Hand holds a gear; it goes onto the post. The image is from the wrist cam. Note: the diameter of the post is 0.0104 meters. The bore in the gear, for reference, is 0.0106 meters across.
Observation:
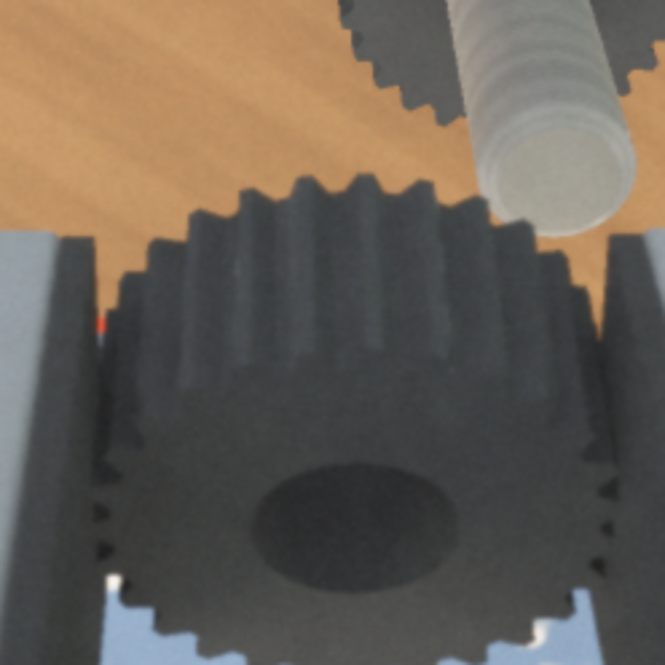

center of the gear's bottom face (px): (349, 350)
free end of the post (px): (559, 181)
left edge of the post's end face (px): (498, 189)
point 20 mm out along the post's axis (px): (608, 388)
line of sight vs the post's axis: 35°
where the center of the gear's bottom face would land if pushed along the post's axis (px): (336, 145)

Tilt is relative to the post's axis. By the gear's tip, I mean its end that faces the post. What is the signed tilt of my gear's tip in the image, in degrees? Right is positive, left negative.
2°

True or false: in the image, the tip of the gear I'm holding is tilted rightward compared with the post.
True

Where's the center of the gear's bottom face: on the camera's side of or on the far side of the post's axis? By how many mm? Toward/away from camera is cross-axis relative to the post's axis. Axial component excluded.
5.0 mm to the camera's side

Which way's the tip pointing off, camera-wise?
Toward the camera.

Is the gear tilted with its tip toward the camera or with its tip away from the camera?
It's tilted 11° with its tip toward the camera.
